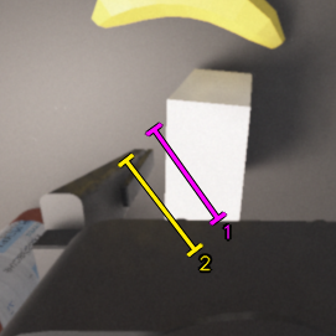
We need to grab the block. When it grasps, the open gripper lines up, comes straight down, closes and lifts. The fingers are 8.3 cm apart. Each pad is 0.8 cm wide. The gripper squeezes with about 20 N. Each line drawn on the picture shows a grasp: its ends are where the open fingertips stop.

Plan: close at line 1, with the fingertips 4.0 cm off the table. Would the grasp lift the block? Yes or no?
No
